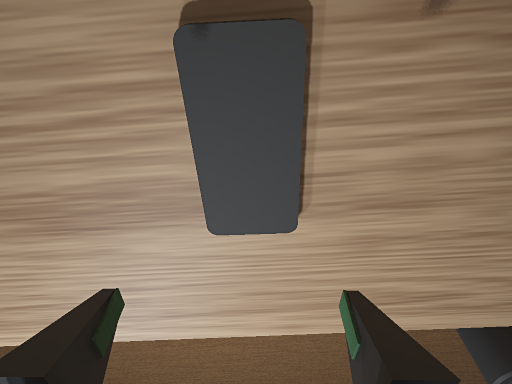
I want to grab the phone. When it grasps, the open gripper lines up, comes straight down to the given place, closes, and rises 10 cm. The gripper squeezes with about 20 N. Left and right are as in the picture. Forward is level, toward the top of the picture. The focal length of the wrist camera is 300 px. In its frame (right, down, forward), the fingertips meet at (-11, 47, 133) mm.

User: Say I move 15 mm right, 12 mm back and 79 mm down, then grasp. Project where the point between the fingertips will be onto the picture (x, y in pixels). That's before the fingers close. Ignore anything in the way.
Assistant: (262, 208)

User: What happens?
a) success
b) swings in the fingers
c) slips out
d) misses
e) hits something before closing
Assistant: d

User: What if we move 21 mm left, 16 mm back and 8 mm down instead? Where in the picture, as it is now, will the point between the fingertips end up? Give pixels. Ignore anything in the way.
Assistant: (192, 303)

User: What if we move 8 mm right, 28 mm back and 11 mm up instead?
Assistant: (249, 354)

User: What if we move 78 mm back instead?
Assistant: (237, 378)

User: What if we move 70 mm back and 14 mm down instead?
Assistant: (238, 348)
